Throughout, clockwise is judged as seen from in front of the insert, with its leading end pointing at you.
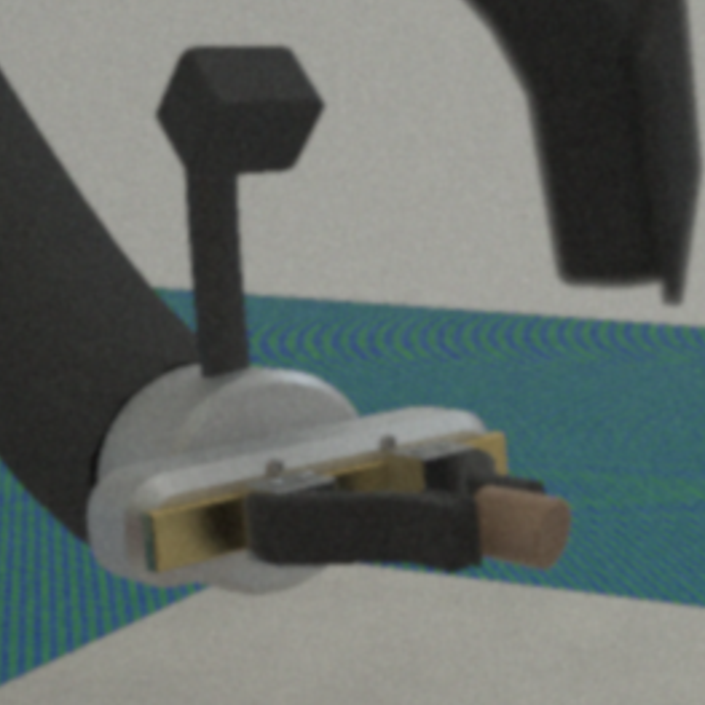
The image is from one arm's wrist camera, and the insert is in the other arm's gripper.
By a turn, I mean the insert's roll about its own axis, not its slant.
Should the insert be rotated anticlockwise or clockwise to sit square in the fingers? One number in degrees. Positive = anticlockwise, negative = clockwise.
+27

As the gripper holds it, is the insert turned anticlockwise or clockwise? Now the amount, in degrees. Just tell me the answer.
27° clockwise

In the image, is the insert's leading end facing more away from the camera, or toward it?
Toward
